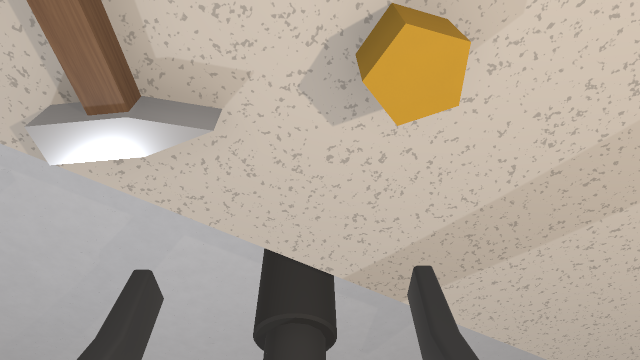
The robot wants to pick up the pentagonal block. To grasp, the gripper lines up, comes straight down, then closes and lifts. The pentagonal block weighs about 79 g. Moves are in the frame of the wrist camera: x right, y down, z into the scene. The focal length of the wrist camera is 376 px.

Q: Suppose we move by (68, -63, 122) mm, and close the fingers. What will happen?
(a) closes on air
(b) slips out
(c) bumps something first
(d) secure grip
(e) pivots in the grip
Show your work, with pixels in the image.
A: Open fingertips: (348, 131) and (471, 130)
Their height above the table: 25 mm
Way in: clear.
Between the pads: nothing. They close 6 mm to the side of it.
Answer: a

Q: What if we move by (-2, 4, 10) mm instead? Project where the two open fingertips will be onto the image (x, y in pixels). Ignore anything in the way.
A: (163, 289) and (396, 286)

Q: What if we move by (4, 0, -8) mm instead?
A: (161, 293) and (431, 289)

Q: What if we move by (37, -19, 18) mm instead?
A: (284, 218) and (501, 215)

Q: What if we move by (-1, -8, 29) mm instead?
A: (187, 242) and (389, 240)
